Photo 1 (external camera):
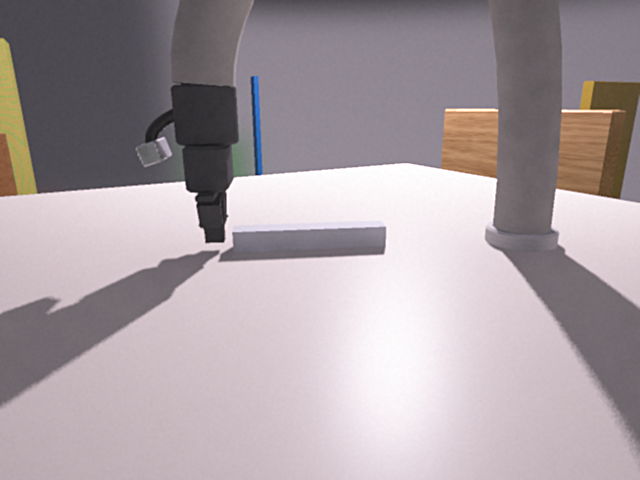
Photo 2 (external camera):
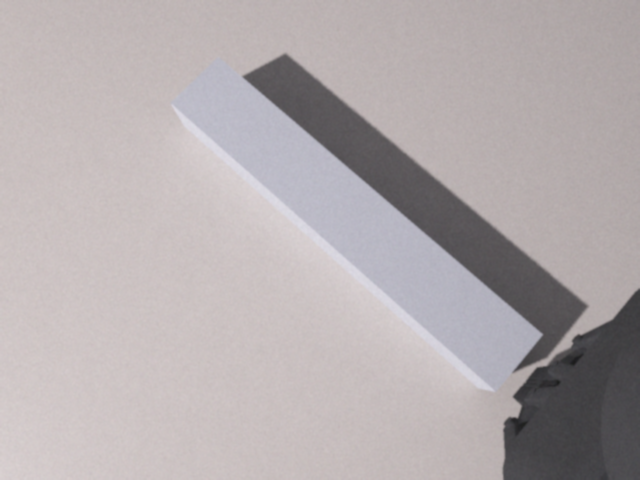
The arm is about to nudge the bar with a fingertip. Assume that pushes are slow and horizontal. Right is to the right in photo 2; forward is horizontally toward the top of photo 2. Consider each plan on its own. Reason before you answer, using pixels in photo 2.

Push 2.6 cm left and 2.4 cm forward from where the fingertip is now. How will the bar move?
Center of mass: (346, 220)
Path: (545, 400) to (484, 345)
The line of the push goes through the center of mass.
That leaves almost no lever to turn it.
Answer: It slides along with almost no turn.

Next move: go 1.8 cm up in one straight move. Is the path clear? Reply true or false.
Path of the gripper's tip: (545, 400) to (562, 403)
Height above the table: 1.1 cm to 2.9 cm
Nothing is in the way.
Answer: true

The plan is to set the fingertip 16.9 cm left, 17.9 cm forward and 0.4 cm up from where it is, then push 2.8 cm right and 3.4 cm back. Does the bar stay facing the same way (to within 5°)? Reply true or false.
Center of mass: (346, 220)
Path: (184, 34) to (238, 96)
Looking along the push, its line passes 0.1 cm right of the center of mass.
That leaves almost no lever to turn it.
Answer: true
